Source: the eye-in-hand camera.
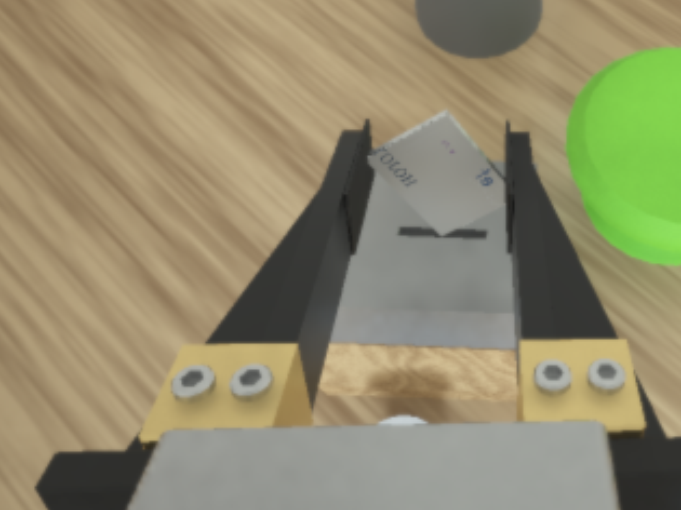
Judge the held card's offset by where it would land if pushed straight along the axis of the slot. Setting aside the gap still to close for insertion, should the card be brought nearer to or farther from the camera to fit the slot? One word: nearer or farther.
farther

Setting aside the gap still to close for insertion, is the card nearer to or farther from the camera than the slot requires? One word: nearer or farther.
nearer

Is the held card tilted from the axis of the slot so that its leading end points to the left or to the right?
Right

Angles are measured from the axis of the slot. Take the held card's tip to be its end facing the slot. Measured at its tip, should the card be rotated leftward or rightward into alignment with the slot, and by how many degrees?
Leftward, 33°

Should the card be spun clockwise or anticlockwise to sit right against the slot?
clockwise
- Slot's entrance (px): [442, 232]
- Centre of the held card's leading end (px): [479, 215]
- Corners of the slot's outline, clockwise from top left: [399, 226], [487, 230], [486, 239], [397, 235]
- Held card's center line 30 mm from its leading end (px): [409, 140]
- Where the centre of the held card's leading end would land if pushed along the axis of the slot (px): [480, 264]
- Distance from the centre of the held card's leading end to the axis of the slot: 1.74 cm
